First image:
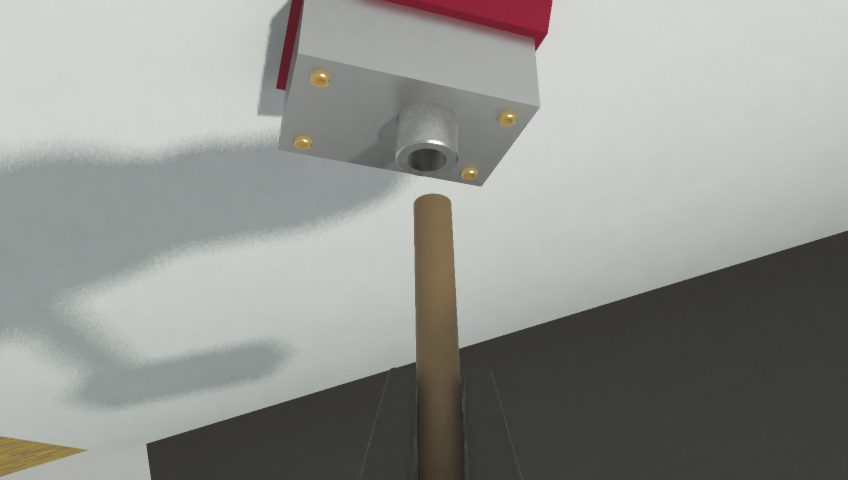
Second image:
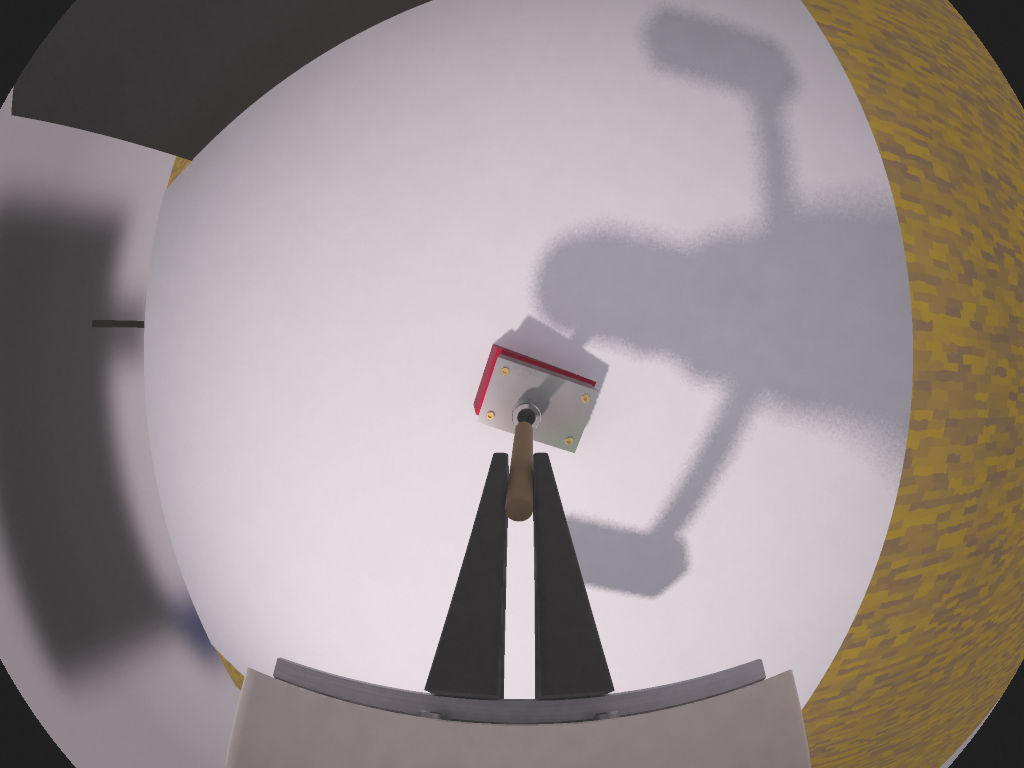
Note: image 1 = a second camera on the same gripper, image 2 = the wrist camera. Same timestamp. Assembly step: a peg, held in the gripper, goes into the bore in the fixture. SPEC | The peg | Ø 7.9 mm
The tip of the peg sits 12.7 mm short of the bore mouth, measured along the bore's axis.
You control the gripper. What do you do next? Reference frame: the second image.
Tilt the peg's tail end 3° to the near side, pivoting on its tip. Move the peg 1.4 mm right and 2.2 mm to the near side. Then slide it straight in.
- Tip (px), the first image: [432, 204]
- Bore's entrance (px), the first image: [426, 160]
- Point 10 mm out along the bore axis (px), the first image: [426, 199]
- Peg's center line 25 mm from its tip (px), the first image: [436, 313]
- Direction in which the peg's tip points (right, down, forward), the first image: [-0.02, -0.86, 0.52]
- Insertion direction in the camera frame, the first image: [0.01, -0.89, 0.46]
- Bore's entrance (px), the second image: [526, 417]
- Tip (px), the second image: [524, 429]
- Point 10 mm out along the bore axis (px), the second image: [526, 423]
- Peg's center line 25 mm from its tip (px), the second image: [522, 452]
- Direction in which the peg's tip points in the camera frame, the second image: [0.05, -0.23, 0.97]
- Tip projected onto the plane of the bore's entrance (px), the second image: [523, 422]
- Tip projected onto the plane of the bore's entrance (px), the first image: [432, 154]

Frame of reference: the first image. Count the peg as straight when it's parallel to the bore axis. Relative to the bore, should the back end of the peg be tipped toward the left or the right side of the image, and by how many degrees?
Toward the left side, 2 degrees

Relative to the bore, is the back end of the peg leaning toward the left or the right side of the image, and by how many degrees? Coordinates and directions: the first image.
Toward the right side, 2 degrees
